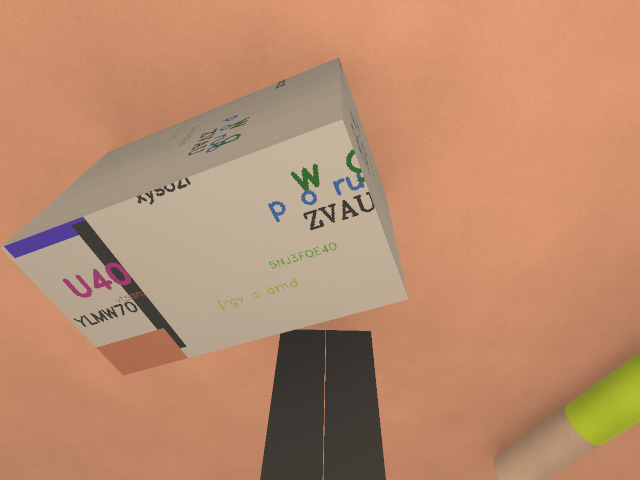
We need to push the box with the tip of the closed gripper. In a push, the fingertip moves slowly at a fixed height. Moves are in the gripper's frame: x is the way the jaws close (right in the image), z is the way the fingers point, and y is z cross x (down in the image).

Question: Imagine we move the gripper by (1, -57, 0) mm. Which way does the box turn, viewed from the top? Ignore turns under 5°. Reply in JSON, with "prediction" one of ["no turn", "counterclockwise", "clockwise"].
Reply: {"prediction": "counterclockwise"}

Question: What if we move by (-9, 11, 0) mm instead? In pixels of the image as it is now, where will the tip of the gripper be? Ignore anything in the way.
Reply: (296, 376)

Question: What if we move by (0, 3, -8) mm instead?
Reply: (324, 382)
